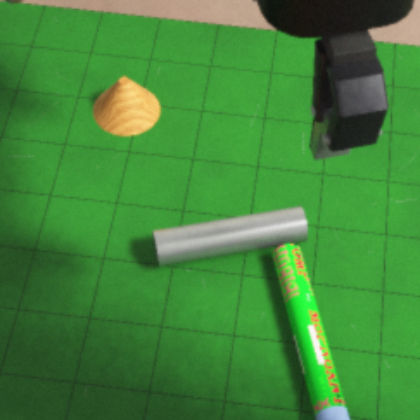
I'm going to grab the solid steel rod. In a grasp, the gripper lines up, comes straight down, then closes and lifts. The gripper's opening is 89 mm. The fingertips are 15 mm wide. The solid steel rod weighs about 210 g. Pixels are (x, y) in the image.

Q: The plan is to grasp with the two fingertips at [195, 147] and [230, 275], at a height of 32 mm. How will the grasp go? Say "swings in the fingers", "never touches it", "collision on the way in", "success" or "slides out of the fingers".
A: never touches it
